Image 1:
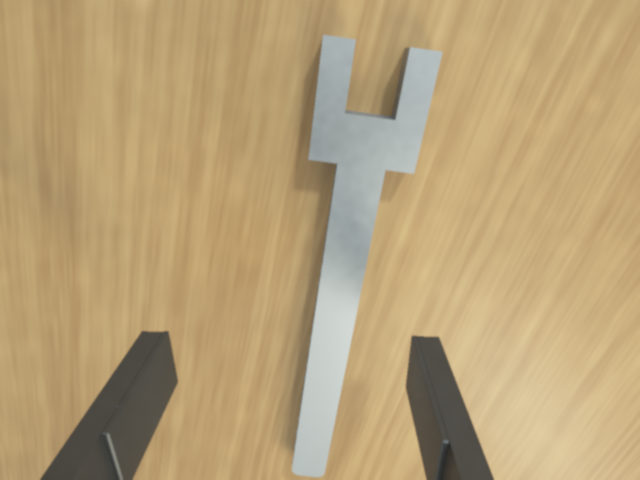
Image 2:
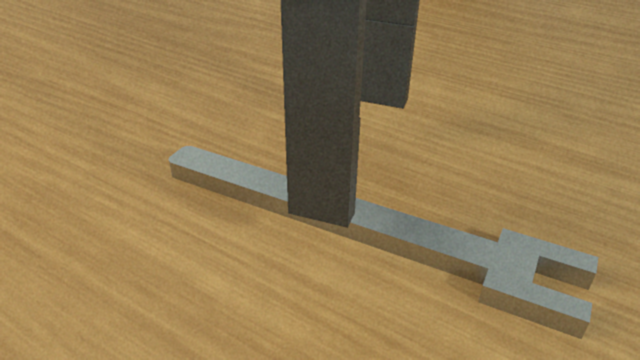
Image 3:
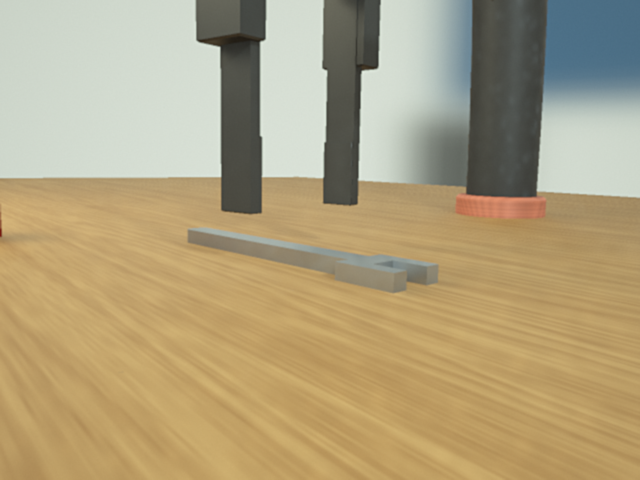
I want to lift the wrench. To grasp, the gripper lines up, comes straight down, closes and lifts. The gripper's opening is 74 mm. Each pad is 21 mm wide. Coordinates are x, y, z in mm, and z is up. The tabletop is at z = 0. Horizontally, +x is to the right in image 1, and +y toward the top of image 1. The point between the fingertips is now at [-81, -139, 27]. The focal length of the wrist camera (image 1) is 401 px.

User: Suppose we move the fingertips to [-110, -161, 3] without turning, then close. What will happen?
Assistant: A finger hits the wrench on the way in.
